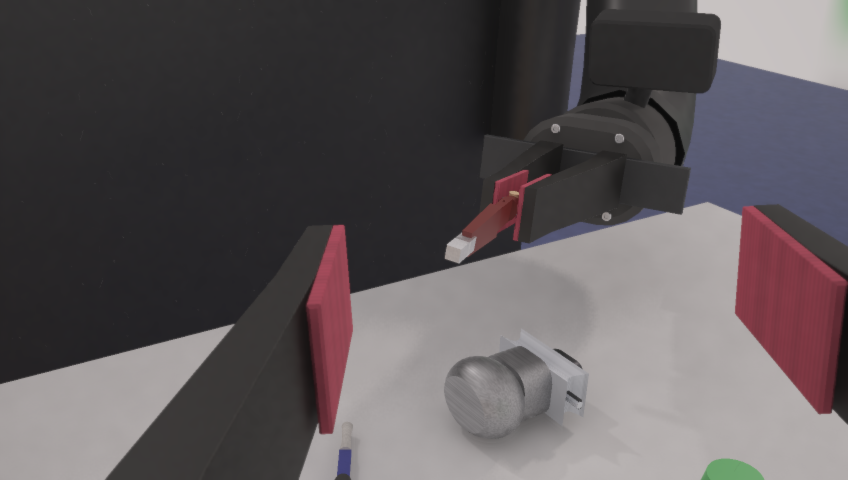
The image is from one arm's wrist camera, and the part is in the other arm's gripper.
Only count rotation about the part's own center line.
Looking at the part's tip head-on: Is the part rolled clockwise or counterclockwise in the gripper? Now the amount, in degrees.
6° clockwise

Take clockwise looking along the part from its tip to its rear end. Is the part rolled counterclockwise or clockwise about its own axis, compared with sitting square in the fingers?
Clockwise
